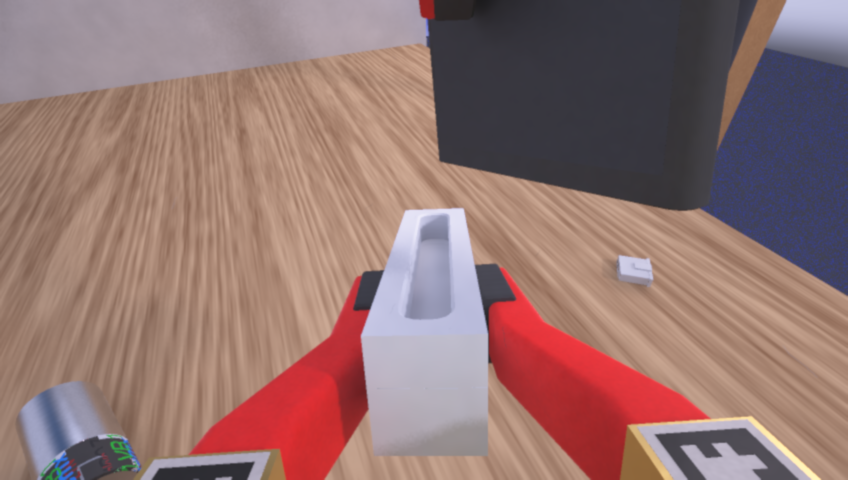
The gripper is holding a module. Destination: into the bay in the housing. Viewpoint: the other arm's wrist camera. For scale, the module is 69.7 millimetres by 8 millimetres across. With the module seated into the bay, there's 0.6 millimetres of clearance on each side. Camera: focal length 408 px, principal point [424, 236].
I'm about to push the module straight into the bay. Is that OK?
No. Swing the module's tail end 2.5° to the right and 3.0° away from the viewer, pivoting on its leading end. Twist it 31.6° clockwise, as seen from its tail end. Move the module 23.7 mm to the left and 7.1 mm away from the viewer. Then guide it straight in.
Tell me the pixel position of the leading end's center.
[532, 175]
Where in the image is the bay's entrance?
[431, 248]
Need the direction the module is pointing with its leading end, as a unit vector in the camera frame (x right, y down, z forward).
[0.10, 0.93, 0.35]
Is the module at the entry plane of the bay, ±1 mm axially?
no
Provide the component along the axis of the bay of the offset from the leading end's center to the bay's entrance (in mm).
19.3 mm
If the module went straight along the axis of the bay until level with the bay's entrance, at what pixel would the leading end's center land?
[529, 258]
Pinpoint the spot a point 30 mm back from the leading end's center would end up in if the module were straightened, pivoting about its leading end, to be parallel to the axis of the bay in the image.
[537, 21]
